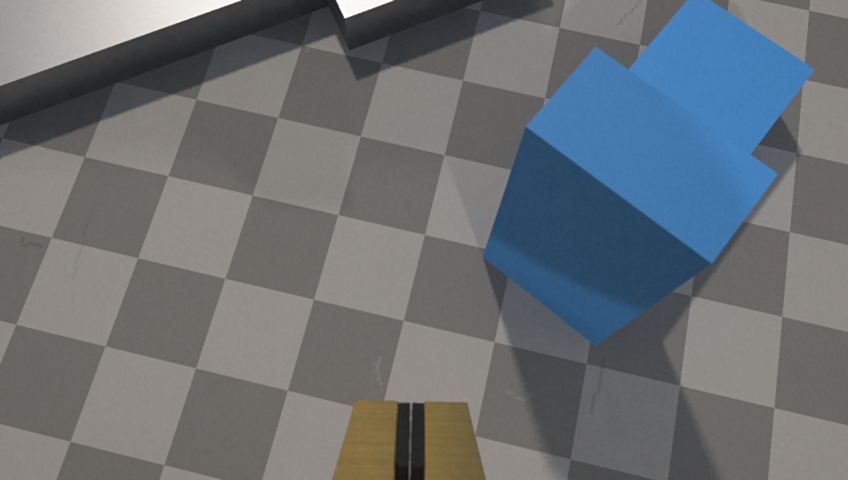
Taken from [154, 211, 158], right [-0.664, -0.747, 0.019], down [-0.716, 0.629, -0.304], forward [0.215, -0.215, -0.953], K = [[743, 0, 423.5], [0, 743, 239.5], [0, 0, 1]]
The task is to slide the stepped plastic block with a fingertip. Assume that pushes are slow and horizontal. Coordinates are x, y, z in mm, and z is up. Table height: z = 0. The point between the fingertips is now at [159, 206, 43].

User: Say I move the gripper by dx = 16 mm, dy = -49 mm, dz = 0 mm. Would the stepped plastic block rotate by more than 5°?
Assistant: Yes.

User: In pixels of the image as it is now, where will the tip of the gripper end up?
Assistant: [561, 161]

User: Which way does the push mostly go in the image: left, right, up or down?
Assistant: up

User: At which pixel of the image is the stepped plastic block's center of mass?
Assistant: [634, 177]

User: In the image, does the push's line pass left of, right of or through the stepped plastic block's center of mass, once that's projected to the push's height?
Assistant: Left of it

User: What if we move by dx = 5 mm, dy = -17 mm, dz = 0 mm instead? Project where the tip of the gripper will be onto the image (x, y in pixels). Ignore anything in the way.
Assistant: [471, 334]

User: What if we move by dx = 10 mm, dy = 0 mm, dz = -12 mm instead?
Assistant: [372, 390]
